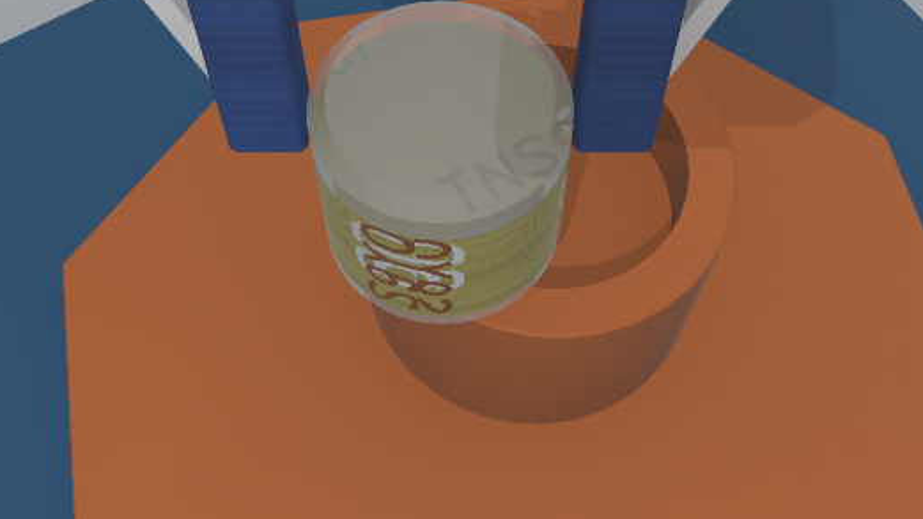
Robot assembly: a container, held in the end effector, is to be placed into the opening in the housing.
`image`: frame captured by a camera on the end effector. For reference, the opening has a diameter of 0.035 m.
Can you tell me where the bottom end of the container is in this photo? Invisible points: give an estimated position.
(443, 225)
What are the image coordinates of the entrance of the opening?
(548, 160)
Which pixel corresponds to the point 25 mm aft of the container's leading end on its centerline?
(440, 107)
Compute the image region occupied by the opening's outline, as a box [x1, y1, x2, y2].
[409, 44, 689, 288]
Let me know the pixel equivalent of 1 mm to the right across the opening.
8.0
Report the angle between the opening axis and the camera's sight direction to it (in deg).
30°
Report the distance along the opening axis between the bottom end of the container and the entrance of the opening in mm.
2.8 mm
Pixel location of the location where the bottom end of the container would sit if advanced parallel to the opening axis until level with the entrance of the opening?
(442, 236)
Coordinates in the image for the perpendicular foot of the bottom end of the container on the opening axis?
(550, 148)
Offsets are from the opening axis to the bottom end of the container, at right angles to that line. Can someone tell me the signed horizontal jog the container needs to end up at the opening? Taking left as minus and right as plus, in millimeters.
+11.8 mm
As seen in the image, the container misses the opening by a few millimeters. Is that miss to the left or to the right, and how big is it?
To the left, 11.8 mm
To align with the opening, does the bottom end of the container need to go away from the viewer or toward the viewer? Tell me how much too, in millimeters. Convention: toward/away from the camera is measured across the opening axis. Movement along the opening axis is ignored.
Away, 12.2 mm
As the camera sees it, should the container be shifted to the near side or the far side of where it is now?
the far side
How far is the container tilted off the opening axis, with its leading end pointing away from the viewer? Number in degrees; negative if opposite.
-2
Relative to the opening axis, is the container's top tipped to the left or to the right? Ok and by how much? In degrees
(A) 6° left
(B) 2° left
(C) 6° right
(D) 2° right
B
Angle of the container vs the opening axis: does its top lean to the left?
Yes
